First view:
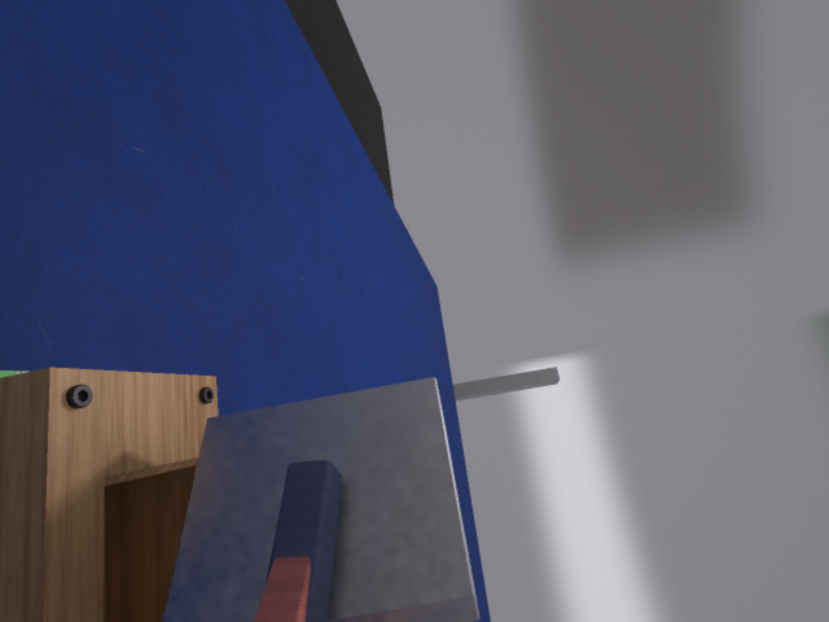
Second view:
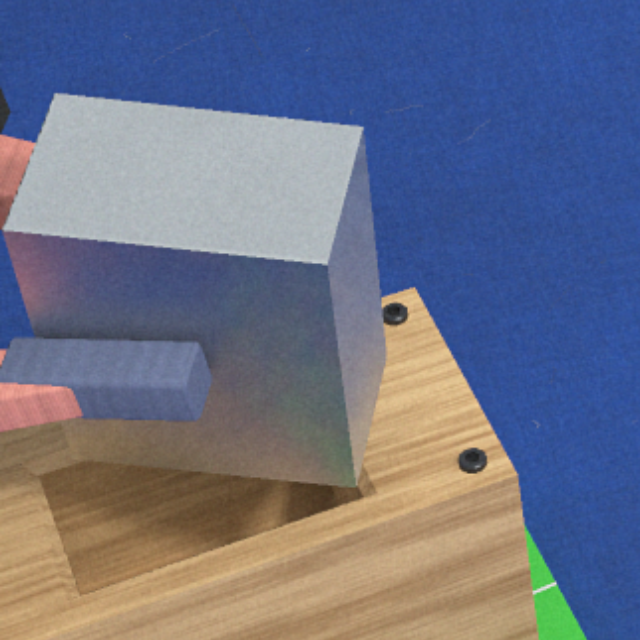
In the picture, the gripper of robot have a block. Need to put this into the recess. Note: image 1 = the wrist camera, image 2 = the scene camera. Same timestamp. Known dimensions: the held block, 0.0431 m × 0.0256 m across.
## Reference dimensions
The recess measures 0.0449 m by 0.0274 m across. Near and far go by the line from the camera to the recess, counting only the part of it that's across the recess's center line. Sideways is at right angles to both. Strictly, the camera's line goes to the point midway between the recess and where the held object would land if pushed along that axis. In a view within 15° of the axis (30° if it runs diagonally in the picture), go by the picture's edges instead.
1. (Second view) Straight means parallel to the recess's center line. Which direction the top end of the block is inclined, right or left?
It is inclined to the right.
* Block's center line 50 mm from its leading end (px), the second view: (191, 195)
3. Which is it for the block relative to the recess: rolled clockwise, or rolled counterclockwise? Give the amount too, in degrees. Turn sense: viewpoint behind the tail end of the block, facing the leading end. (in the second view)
Clockwise, 30.0°
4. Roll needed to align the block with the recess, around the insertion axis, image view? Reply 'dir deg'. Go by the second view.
ccw 30.0
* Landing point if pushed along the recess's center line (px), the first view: (164, 540)
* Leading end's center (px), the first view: (214, 534)
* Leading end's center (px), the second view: (233, 407)
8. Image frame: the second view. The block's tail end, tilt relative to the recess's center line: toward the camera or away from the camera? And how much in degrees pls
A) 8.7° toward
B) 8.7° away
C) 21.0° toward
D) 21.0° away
A
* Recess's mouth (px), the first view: (165, 580)
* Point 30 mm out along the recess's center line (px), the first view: (290, 566)
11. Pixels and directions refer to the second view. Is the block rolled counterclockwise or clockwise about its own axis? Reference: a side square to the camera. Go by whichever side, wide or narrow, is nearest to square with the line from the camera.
Clockwise
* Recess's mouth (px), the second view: (198, 478)
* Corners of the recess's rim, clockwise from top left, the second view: (35, 467), (308, 379), (361, 489), (77, 587)
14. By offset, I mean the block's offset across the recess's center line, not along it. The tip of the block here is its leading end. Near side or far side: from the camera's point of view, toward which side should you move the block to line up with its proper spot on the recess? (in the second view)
Near side
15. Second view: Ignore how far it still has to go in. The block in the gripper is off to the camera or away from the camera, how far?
Away from the camera, 0.8 mm.
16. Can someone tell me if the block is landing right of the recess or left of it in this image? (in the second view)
It's landing right of it.
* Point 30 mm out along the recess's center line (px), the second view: (160, 344)
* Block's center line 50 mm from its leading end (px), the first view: (438, 494)
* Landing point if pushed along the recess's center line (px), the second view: (247, 461)
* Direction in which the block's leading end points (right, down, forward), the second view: [-0.10, 0.61, 0.79]
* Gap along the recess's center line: 12.5 mm
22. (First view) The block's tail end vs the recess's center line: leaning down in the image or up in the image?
Up
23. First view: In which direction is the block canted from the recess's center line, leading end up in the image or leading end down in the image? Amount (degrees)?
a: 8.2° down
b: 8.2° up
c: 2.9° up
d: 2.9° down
d
